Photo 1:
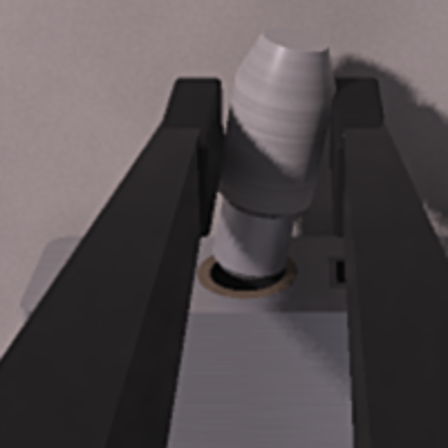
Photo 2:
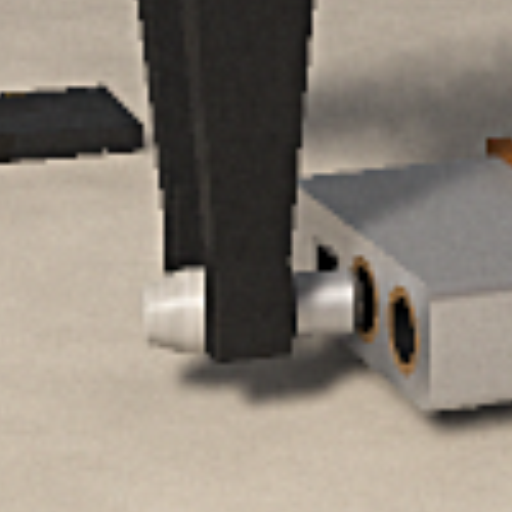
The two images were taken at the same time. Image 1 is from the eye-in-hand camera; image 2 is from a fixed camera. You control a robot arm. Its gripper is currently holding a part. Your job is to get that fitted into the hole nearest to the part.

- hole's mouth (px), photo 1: (247, 271)
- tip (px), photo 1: (247, 266)
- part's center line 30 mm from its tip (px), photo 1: (283, 98)
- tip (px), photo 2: (359, 300)
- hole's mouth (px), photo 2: (364, 299)
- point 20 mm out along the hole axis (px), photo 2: (261, 312)
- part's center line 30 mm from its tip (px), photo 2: (197, 311)
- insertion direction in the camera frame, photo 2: [0.90, -0.08, 0.43]
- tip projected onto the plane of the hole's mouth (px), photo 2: (364, 300)
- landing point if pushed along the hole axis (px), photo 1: (247, 271)
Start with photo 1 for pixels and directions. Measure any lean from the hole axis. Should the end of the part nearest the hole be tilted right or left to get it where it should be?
right
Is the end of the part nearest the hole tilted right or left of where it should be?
left
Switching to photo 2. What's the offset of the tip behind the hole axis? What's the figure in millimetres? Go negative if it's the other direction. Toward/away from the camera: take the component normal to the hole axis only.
+0.1
